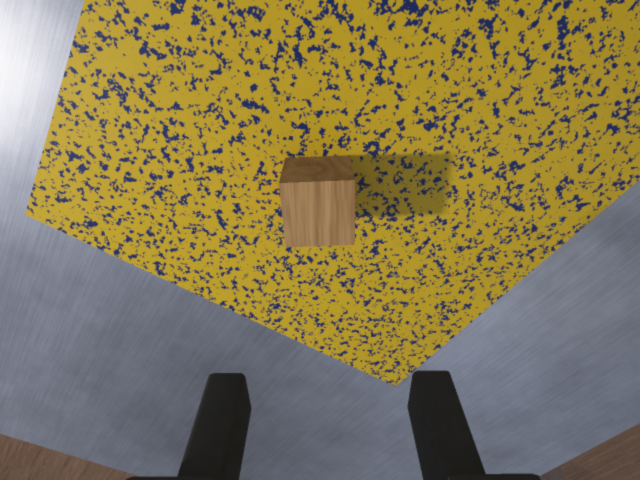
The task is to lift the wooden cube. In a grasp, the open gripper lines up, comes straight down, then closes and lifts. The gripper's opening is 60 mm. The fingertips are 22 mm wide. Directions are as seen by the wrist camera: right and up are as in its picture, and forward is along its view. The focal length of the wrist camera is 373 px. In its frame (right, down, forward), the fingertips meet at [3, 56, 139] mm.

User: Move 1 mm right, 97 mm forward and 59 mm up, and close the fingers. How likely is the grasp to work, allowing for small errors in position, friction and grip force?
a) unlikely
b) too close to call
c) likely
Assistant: b

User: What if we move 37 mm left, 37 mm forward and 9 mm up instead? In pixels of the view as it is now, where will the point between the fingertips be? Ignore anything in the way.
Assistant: [249, 339]

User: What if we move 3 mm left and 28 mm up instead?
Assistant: [320, 315]

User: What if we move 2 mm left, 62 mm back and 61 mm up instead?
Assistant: [326, 219]

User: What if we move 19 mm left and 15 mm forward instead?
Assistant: [281, 375]

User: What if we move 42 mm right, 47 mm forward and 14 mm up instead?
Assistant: [410, 324]

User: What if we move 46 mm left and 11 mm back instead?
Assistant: [195, 403]
